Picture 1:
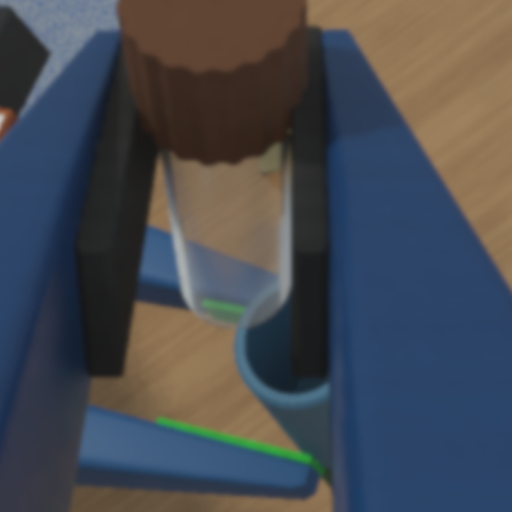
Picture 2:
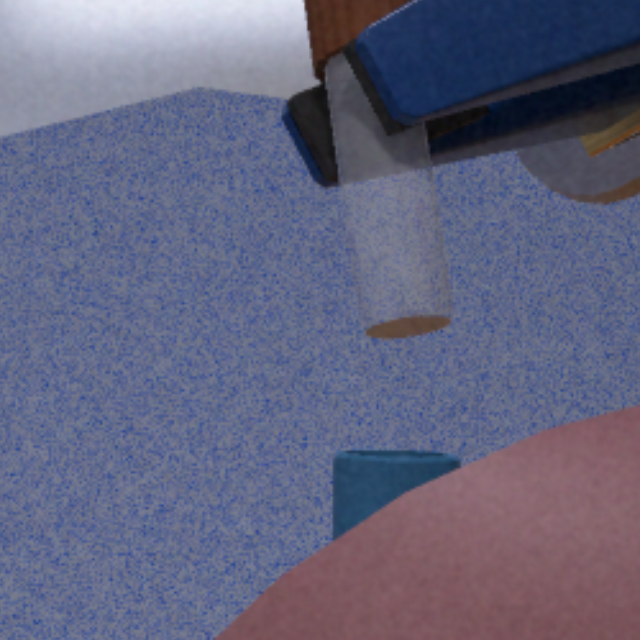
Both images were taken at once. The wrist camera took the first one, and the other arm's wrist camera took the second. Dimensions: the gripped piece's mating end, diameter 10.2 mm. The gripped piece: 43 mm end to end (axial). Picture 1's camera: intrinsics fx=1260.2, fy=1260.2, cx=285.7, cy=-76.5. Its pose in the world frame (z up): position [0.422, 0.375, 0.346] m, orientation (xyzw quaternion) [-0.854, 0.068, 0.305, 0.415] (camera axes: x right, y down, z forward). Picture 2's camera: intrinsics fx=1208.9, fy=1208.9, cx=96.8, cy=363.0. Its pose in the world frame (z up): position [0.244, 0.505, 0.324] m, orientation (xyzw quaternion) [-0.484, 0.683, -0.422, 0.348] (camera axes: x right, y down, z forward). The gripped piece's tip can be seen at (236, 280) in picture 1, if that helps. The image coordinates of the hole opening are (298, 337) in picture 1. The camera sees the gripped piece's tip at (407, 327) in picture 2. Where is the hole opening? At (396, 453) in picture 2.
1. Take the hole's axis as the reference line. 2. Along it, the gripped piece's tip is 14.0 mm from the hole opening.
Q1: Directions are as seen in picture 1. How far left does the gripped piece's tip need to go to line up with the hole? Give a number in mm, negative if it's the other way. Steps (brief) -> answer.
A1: Tip at (236, 280), hole at (298, 337)
Gap along the axis ≈ 14.0 mm
Pushed straight in, it lands at (276, 337)
Its miss has a component of 21.7 px left
Scale that way ≈ 9.71 px/mm
Offset = 21.7 / 9.71 = 2.2 mm
Final answer: -2.2

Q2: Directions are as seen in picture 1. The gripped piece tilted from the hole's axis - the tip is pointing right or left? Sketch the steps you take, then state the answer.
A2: Tip at (236, 280)
30 mm back along its center line: (221, 102)
If it were straight, that would be at (119, 114)
The difference has a component of 98.2 px right
At about 12.9 px/mm, that's 98.2 / 12.9 = 7.6 mm
Its rear end leans asin(7.6 / 30) = 15° that way, so its tip points left
Final answer: Left

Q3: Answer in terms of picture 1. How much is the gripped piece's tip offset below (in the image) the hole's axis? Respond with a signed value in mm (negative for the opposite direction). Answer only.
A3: -0.2

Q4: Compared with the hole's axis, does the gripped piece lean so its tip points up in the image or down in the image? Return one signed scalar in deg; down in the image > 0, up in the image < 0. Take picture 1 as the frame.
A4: 1

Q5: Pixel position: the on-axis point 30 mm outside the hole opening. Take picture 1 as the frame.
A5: (205, 199)

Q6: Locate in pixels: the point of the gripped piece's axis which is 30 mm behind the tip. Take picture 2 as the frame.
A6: (370, 77)

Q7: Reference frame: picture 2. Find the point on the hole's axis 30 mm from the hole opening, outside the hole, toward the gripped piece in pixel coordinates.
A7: (400, 183)

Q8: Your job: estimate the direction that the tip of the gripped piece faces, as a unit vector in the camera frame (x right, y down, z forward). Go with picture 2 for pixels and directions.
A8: [0.08, 0.97, -0.24]

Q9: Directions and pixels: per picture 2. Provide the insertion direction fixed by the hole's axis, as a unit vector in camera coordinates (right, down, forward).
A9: [-0.02, 1.00, 0.00]

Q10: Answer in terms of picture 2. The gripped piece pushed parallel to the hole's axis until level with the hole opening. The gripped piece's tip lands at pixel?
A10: (405, 455)

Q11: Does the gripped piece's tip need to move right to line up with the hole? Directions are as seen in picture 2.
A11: No

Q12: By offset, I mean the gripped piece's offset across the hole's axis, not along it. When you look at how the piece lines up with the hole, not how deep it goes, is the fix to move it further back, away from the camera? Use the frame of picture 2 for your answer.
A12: Yes

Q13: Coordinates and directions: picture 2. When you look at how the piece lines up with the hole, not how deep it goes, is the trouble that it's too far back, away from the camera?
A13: No
